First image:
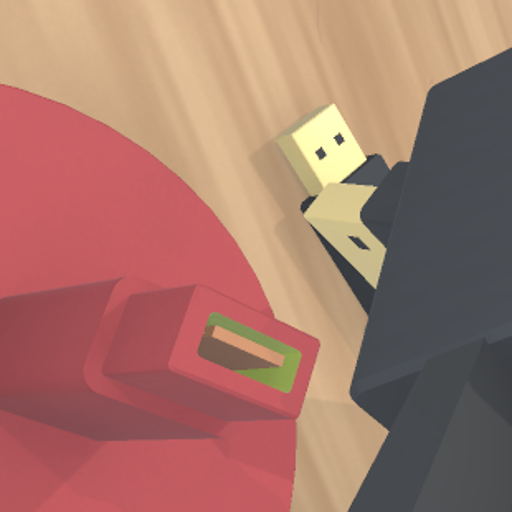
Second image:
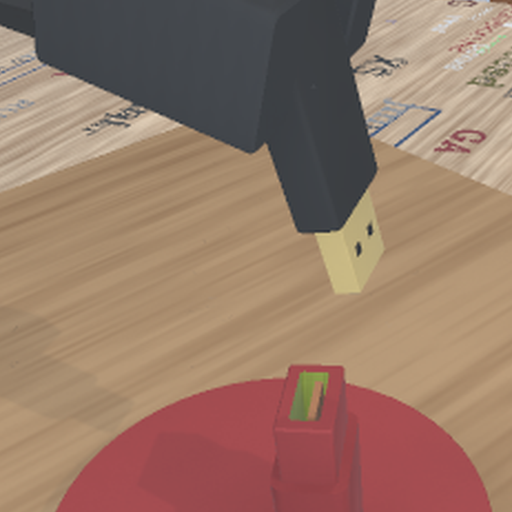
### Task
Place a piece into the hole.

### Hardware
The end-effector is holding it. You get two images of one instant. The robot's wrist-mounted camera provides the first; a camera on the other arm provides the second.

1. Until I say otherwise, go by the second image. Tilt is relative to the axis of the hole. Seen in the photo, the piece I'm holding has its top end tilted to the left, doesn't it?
Yes
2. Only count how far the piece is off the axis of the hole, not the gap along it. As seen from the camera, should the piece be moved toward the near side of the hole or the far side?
near
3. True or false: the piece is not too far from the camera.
False
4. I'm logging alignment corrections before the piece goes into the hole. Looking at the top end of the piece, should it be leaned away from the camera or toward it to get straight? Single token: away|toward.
toward
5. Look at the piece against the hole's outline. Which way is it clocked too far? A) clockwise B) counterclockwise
A
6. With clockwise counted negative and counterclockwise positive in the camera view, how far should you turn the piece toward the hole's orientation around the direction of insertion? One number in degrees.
+14°
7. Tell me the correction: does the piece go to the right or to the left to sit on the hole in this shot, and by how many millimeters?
To the left, 10 millimeters
